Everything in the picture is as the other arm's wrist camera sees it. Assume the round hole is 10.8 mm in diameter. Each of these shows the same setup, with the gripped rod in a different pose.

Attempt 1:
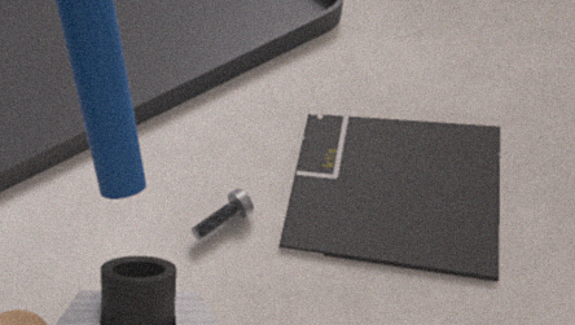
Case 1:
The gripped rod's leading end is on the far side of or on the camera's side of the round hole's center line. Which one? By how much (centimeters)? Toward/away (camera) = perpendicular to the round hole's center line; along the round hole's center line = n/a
0.30 cm to the camera's side

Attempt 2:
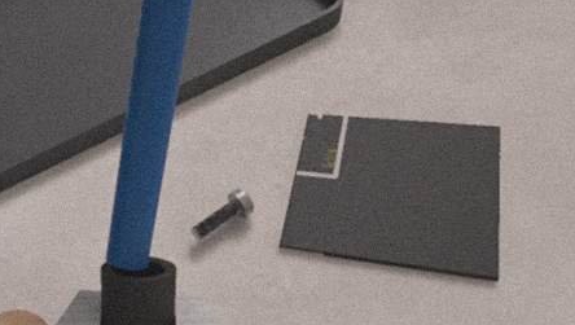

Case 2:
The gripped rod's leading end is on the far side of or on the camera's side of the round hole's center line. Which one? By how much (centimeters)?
0.10 cm to the far side

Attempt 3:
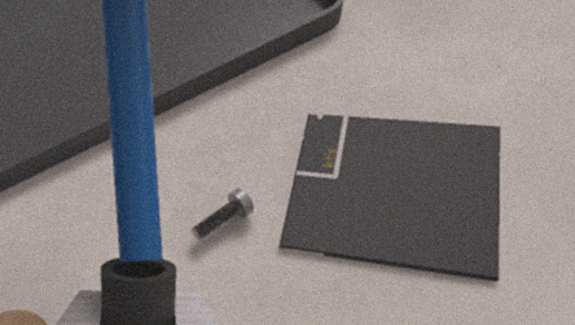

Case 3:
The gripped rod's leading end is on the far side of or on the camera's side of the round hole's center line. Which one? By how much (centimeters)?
0.01 cm to the far side

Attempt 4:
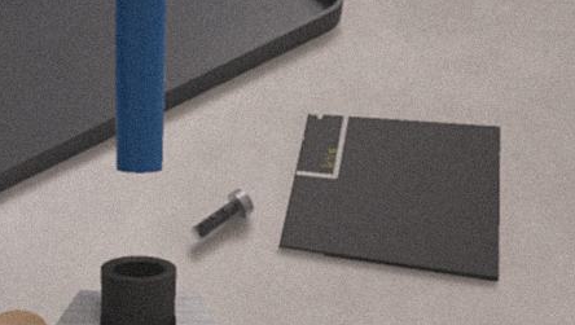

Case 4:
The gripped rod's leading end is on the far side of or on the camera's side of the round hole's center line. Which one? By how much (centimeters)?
0.00 cm
